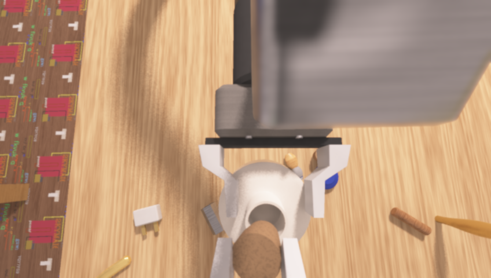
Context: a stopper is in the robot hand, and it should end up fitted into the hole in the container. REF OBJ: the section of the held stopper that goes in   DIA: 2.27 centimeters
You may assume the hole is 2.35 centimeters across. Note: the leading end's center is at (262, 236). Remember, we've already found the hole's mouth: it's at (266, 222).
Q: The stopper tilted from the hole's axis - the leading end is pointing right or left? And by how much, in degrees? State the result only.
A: Right, 10°
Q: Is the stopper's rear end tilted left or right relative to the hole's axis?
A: Left
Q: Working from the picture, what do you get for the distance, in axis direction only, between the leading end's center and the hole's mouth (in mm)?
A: 10.6 mm
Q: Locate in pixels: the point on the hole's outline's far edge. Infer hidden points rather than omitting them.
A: (268, 241)
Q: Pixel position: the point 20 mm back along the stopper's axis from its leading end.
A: (256, 254)
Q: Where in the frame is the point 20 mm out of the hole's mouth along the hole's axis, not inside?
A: (268, 236)
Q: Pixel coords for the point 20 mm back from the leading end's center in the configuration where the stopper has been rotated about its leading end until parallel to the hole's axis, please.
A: (264, 255)
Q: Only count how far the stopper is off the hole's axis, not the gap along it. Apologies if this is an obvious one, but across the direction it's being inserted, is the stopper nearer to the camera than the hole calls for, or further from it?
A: further
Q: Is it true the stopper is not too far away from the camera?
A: No
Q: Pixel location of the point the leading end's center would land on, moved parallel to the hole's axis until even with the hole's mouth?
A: (262, 229)
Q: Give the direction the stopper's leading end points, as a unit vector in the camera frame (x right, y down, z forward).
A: [0.23, 0.02, 0.97]
